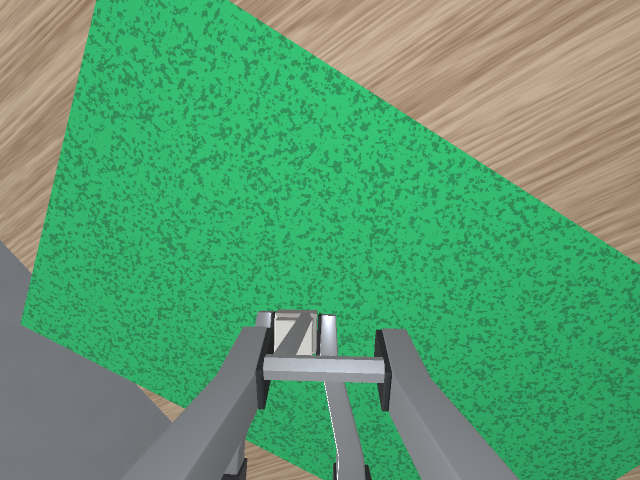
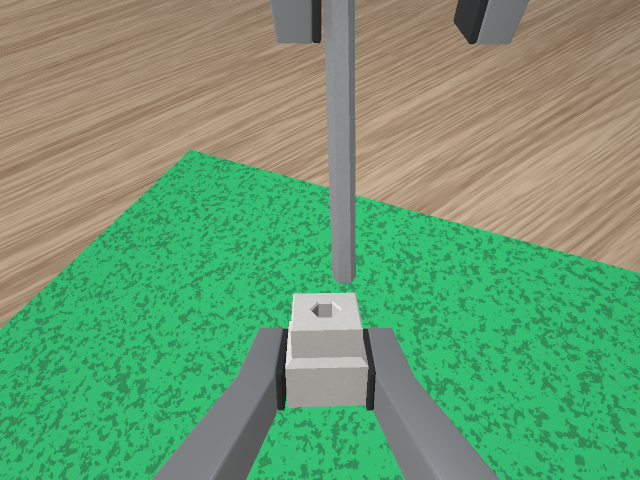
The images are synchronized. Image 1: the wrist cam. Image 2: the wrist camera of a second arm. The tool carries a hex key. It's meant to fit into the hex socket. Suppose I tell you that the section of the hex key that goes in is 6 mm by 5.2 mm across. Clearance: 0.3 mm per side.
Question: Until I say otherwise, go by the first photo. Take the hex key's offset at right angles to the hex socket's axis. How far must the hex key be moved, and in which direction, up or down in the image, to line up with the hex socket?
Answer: 9 mm down

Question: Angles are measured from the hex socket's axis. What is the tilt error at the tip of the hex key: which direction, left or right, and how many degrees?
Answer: Right, 2°

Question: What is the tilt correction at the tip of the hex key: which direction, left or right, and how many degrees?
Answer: Left, 2°

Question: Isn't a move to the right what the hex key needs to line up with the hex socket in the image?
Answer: No

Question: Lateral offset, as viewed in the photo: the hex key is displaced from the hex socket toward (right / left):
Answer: Right
